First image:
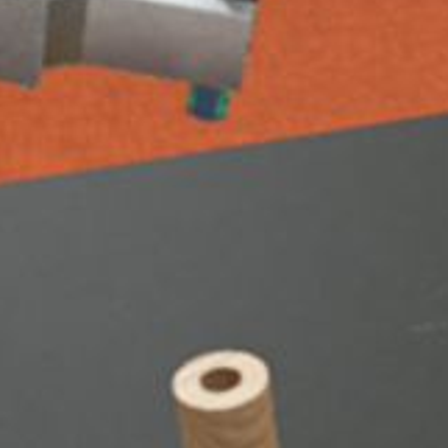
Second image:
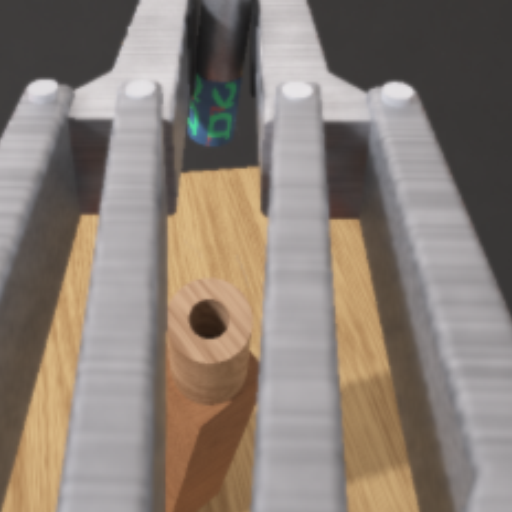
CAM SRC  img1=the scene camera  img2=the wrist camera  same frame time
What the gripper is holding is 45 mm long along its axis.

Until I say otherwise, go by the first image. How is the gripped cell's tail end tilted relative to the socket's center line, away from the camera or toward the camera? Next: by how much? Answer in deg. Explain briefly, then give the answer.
Leading end at (205, 111)
10 mm back along its center line: (212, 77)
If it were straight, that would be at (201, 74)
The difference has a component of 2.5 px toward the camera
At about 1.73 px/mm, that's 2.5 / 1.73 = 1.4 mm
Its tail end leans asin(1.4 / 10) = 8° that way, so its leading end points away from the camera
Answer: Toward, 8°
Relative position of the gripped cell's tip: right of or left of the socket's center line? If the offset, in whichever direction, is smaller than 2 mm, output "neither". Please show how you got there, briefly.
Leading end at (205, 111), socket at (220, 379)
Gap along the axis ≈ 83.2 mm
Pushed straight in, it lands at (242, 378)
Its miss has a component of 21.8 px right
Scale that way ≈ 3.58 px/mm
Offset = 21.8 / 3.58 = 6.1 mm
Answer: Right
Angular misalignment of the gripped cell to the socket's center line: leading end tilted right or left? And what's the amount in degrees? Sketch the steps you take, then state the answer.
Leading end at (205, 111)
10 mm back along its center line: (212, 77)
If it were straight, that would be at (201, 74)
The difference has a component of 11.1 px right
At about 4.03 px/mm, that's 11.1 / 4.03 = 2.8 mm
Its tail end leans asin(2.8 / 10) = 16° that way, so its leading end points left
Answer: Left, 16°
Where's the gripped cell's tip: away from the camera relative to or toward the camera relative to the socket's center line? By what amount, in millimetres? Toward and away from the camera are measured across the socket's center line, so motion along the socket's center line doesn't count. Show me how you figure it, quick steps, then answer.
The first image: leading end at (205, 111), socket at (220, 379)
The second image: leading end at (210, 133), socket at (209, 318)
Let g be the gap along the axis, d the offset away from the first image's camera, and s the offset to the right in the first image
s ≈ 6.1 mm
In the first image it looks 67.1 mm out along the axis: 0.81 g + 0.58 d = 67.1
In the second image it looks -0.1 mm across the axis (right is positive): -0.99 d - 0.16 s = -0.1
Solving: g = 83.5 mm, d = -0.9 mm
Answer: Toward, 0.9 mm
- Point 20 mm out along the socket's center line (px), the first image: (212, 320)
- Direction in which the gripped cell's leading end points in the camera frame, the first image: [-0.21, 0.76, 0.61]
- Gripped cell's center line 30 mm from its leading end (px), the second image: (225, 15)
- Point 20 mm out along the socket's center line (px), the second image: (209, 288)
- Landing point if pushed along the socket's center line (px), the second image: (209, 299)
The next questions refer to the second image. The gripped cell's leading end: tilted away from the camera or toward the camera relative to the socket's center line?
Toward
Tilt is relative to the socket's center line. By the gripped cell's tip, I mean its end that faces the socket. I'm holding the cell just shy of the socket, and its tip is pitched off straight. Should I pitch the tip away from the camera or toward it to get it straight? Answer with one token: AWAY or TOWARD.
AWAY
